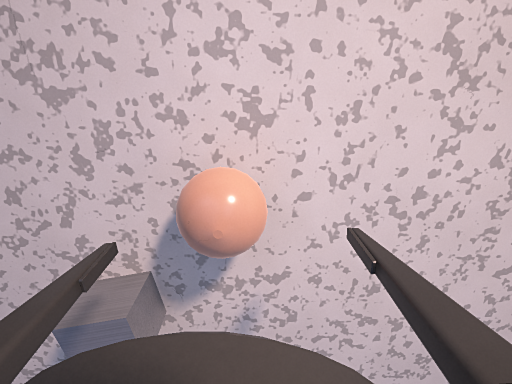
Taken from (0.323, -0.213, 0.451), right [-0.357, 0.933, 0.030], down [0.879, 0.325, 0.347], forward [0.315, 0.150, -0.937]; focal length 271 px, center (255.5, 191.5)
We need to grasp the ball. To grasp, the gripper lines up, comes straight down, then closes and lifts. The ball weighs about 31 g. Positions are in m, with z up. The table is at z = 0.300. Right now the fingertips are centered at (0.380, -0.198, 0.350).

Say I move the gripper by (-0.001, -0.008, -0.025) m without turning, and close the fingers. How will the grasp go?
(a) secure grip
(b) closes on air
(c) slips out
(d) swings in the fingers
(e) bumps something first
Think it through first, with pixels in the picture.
Open fingertips: (124, 214) and (317, 202)
Their height above the table: 0.026 m
Way in: clear.
The fingers overlap it by 0.020 m from their tips.
Width at the pads: 0.045 m
Once gripped, the pads press on it about 15° from head-on.
Weight: about 31 g
Center of mass: (222, 212), 0.004 m horizontally from the middle of where it's gripped
The pads can hold that.
Answer: a

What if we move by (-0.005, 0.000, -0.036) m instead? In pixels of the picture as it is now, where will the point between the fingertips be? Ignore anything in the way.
(239, 198)

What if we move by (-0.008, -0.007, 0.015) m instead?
(219, 236)

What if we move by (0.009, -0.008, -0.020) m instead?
(212, 228)

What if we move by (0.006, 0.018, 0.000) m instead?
(266, 263)
